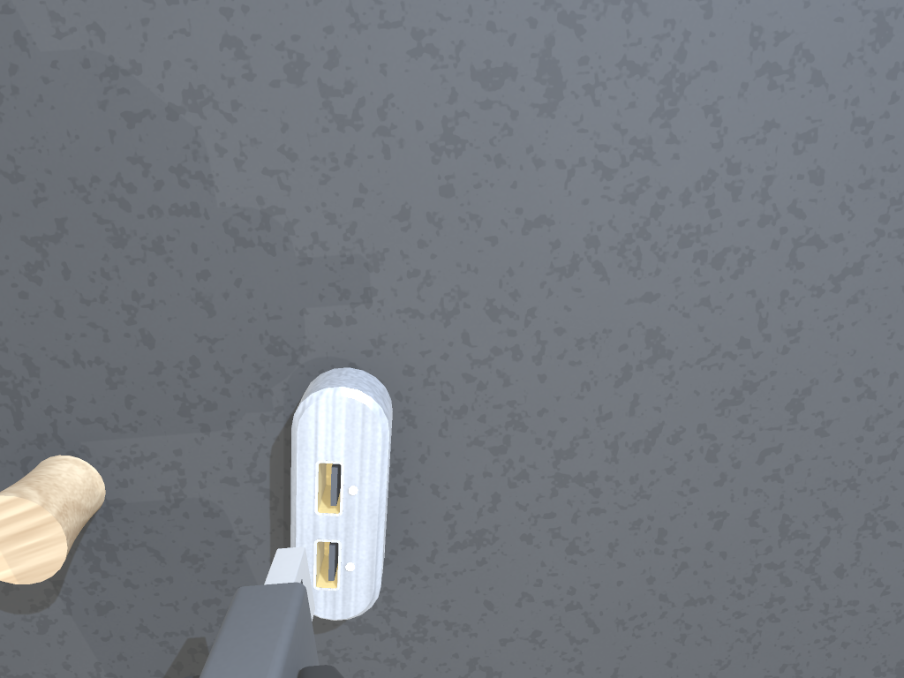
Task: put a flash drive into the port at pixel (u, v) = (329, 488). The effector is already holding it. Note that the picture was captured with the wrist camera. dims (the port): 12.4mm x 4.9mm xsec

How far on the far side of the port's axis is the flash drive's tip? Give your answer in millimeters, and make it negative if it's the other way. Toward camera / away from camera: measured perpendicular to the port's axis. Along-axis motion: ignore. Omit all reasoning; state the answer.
-7.2
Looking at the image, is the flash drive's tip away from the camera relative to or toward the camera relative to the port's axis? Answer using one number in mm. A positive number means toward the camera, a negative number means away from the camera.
7.2
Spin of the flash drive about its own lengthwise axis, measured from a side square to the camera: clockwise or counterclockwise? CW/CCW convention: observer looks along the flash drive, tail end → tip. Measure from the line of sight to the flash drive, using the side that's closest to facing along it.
Counterclockwise
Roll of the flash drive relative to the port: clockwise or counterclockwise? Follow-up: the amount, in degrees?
9° counterclockwise
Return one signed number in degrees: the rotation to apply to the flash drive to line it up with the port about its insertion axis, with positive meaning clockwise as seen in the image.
9
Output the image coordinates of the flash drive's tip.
(296, 578)
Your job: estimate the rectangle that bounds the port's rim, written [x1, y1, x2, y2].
[317, 462, 341, 513]
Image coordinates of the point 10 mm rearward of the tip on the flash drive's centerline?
(283, 623)
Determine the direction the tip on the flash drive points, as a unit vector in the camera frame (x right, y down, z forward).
[-0.03, -0.30, 0.95]
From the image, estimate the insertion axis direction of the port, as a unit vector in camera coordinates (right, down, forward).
[-0.03, -0.30, 0.95]
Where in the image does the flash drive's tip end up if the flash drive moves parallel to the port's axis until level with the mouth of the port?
(332, 459)
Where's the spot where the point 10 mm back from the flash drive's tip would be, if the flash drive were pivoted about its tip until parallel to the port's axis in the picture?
(283, 623)
